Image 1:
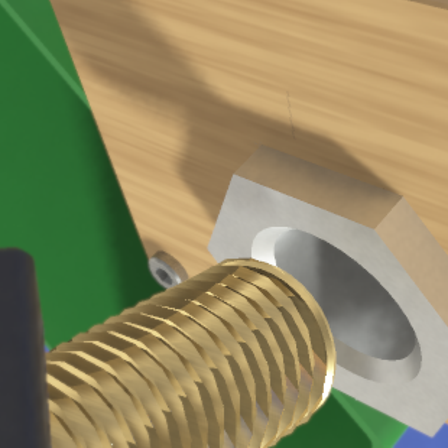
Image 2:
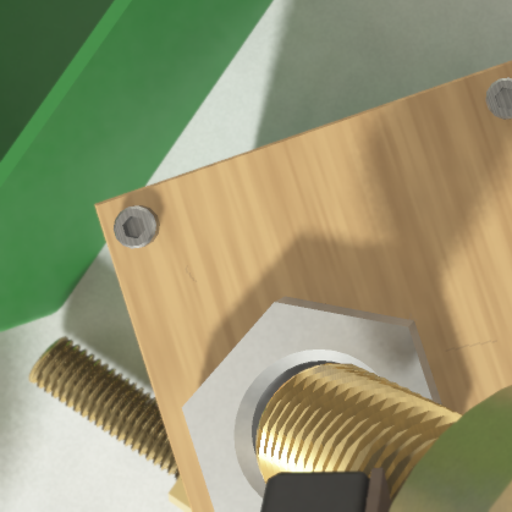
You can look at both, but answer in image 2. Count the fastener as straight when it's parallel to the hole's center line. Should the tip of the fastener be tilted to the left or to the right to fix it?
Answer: The tip should be tilted to the right.
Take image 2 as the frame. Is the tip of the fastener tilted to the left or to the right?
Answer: The tip is tilted to the left.
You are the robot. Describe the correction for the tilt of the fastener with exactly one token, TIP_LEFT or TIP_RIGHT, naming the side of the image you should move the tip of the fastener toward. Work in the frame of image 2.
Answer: TIP_RIGHT
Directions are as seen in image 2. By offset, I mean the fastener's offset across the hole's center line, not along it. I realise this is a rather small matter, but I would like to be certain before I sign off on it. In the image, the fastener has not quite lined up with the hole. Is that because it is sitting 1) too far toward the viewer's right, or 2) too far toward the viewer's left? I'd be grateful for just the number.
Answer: 1
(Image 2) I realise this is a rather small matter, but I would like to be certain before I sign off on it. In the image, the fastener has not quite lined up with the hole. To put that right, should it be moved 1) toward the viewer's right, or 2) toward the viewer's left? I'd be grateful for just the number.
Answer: 2
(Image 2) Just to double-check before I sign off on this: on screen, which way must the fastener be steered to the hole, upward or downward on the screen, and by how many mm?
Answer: Downward, 2.6 mm
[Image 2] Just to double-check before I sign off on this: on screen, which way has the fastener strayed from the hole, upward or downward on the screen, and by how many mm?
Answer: Upward, 2.6 mm
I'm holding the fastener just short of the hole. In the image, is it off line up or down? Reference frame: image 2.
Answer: up
